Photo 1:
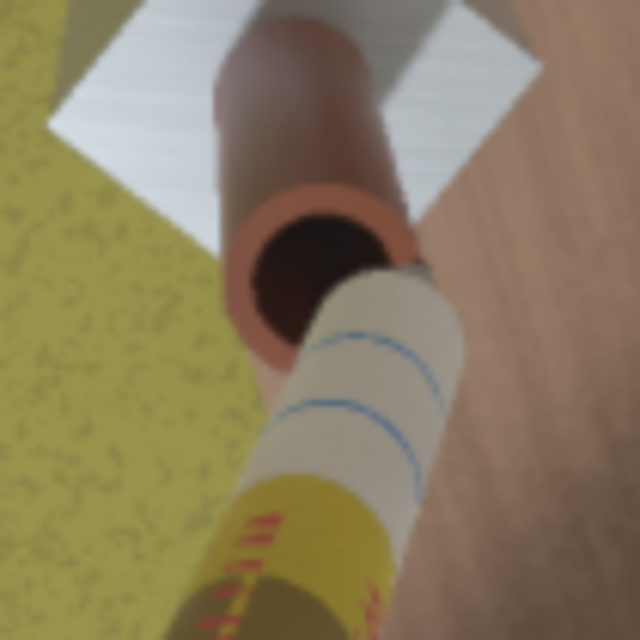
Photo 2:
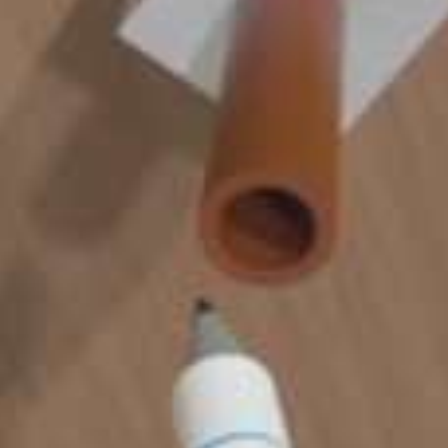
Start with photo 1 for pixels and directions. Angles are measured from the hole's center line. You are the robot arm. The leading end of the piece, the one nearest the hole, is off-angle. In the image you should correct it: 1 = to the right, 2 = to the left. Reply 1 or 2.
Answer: 2
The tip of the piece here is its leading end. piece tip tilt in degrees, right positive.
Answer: 12
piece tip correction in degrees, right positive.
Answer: -12
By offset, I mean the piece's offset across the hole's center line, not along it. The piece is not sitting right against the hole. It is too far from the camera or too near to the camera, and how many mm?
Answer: Too near to the camera, by 2.0 mm.
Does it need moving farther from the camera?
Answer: Yes.
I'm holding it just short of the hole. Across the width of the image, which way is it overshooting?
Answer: To the right.
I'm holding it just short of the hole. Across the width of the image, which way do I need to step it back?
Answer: To the left.
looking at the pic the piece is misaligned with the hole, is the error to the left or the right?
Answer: to the right
